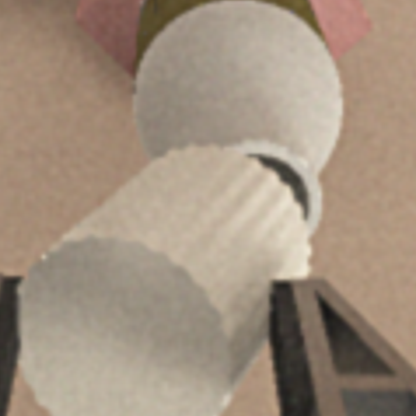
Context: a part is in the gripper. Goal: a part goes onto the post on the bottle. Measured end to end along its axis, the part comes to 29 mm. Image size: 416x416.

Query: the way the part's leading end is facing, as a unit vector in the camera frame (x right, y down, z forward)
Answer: [0.32, -0.24, 0.92]
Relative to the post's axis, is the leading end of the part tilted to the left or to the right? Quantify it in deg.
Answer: Right, 21°
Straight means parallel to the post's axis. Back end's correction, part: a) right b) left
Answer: a
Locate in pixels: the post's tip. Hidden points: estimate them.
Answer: (253, 206)
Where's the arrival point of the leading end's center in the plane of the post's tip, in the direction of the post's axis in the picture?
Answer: (208, 166)
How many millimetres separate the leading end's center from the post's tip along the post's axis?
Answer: 22.3 mm
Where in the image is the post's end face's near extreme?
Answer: (246, 142)
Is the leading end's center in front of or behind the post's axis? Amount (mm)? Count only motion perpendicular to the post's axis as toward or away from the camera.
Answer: In front, 6.9 mm
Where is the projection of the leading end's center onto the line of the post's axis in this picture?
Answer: (265, 283)
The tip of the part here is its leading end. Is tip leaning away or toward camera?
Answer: away
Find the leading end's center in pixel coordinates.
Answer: (214, 239)
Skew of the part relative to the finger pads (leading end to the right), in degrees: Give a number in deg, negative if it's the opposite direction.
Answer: +22
